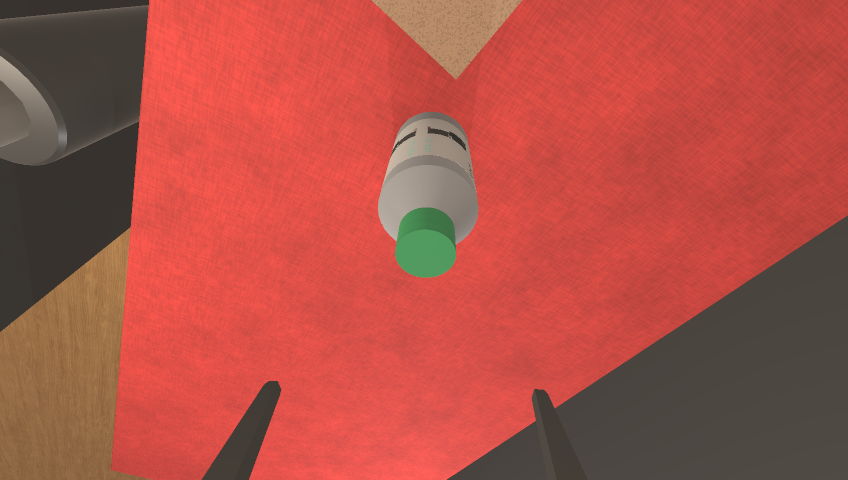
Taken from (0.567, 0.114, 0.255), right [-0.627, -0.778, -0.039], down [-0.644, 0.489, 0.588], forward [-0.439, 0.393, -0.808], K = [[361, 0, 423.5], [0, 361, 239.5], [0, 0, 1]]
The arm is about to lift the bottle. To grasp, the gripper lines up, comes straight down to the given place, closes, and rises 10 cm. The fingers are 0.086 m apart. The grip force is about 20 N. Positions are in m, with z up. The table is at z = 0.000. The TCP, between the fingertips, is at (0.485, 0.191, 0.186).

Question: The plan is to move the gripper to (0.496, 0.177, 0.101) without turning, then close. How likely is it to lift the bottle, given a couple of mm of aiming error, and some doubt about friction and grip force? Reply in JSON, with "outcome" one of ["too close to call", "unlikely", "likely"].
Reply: {"outcome": "too close to call"}

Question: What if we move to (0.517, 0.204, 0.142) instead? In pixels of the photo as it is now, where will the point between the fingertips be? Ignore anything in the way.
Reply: (338, 265)

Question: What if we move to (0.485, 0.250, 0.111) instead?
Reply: (337, 301)
